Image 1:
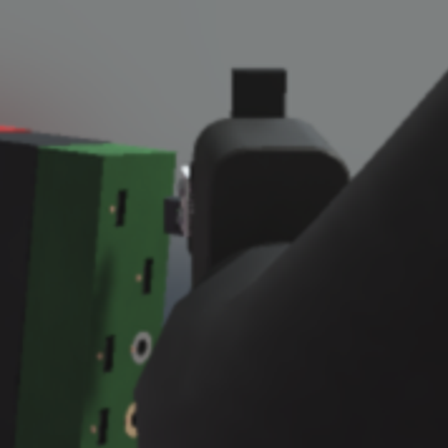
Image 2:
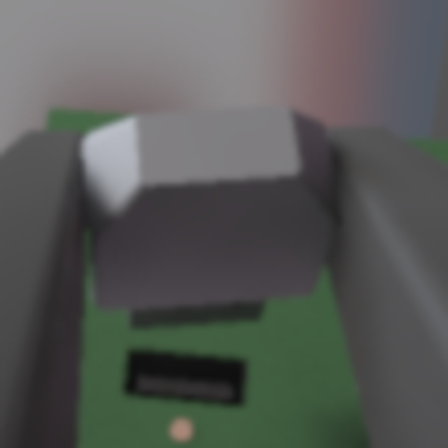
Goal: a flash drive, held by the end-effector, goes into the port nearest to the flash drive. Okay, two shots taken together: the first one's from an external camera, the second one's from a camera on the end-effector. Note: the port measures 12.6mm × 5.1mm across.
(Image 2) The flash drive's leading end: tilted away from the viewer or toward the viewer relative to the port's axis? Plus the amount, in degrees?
1° away
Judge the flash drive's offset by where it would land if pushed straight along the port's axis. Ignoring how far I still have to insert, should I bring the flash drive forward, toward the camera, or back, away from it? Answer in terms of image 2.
I should bring it forward.
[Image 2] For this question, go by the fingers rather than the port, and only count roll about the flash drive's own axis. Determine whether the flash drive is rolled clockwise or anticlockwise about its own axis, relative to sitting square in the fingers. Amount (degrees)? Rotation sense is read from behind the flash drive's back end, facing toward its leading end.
4° anticlockwise
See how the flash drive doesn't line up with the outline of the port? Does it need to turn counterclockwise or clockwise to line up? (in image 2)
clockwise
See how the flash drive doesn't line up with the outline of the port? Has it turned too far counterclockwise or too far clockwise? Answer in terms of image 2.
counterclockwise
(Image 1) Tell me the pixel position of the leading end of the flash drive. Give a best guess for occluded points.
x=167, y=214
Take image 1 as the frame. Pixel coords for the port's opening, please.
x=121, y=208
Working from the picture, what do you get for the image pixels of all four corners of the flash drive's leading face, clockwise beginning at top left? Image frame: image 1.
x=163, y=198, x=171, y=195, x=171, y=230, x=163, y=233
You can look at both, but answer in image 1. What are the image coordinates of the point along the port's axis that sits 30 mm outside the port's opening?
x=195, y=218
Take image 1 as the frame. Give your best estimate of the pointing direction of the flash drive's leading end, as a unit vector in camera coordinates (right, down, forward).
[-0.89, -0.09, 0.45]
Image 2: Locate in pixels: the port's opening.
x=185, y=377
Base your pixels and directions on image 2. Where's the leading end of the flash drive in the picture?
x=192, y=302
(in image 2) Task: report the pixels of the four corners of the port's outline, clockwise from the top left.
x=126, y=346, x=248, y=358, x=246, y=408, x=121, y=396
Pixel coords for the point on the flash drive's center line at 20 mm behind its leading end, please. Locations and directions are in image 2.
x=205, y=217
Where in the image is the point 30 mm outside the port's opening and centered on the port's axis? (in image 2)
x=195, y=269
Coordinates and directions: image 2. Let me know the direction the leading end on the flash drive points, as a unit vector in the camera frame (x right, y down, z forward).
[-0.01, 0.54, 0.84]
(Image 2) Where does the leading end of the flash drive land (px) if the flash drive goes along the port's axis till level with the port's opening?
x=187, y=361
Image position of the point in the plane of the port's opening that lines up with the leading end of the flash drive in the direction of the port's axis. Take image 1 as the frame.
x=123, y=208
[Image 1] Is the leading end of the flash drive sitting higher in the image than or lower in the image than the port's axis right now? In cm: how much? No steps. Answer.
0.0 cm
